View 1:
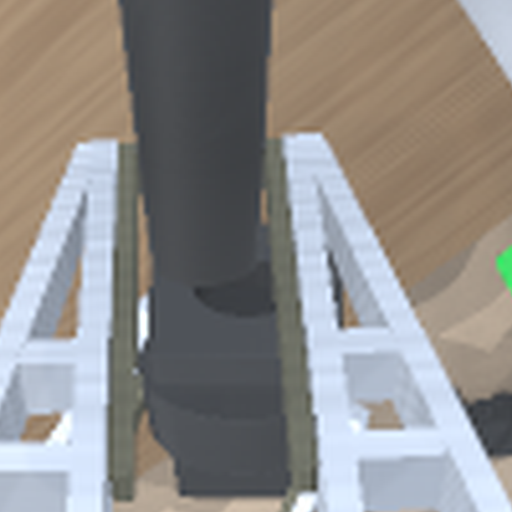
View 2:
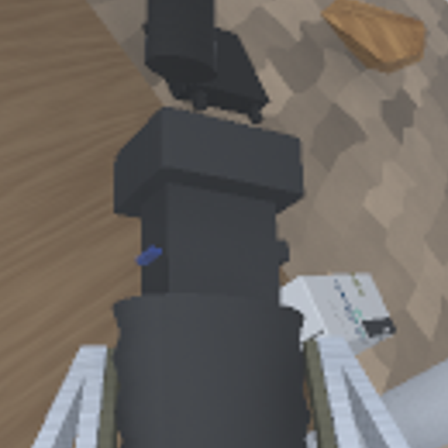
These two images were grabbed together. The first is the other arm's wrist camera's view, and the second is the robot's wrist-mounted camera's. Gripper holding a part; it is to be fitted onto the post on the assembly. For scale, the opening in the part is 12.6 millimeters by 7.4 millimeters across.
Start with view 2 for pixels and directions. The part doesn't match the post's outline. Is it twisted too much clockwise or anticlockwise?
anticlockwise
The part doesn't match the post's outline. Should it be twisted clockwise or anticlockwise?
clockwise
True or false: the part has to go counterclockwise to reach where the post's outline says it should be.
False.
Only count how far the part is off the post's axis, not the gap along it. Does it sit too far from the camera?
Yes.
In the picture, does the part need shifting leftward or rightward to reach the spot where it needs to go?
It needs shifting leftward.
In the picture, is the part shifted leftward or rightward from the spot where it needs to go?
It's shifted rightward.
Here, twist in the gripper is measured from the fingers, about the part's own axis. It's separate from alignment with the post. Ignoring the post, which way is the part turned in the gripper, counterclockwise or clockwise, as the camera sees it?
It's turned clockwise in the gripper.
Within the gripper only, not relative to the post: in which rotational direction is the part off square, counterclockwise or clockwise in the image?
Clockwise
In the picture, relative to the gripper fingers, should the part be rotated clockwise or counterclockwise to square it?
It should be rotated counterclockwise.
